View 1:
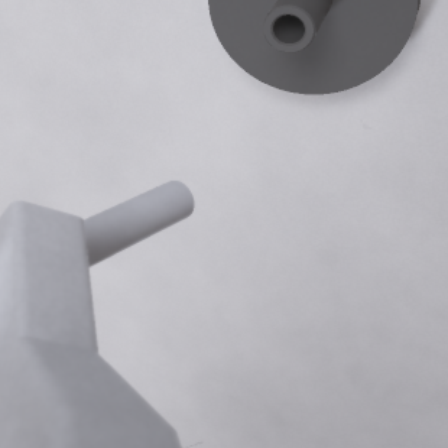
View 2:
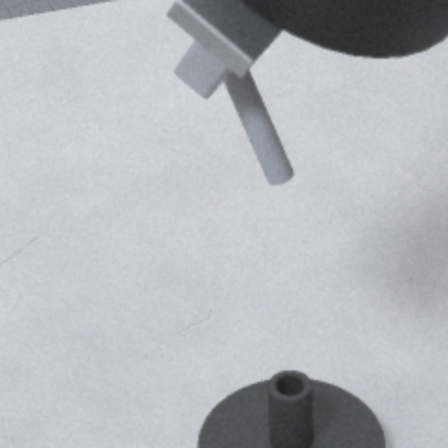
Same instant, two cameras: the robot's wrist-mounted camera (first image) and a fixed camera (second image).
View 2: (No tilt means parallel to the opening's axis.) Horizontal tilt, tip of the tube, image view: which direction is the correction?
Left

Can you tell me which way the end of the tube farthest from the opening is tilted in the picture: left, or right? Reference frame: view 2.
Left

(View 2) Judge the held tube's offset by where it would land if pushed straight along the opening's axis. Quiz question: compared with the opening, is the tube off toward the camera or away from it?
Toward it

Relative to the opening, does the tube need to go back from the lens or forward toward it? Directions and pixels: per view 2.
Back from the lens, 1 mm.

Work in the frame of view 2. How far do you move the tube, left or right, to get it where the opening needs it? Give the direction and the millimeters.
1 mm right

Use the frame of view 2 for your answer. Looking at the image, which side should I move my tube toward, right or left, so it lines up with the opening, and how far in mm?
Right, 1 mm

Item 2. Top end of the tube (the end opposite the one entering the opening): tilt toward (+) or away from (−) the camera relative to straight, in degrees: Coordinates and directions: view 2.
-8°

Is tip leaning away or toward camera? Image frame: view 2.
toward
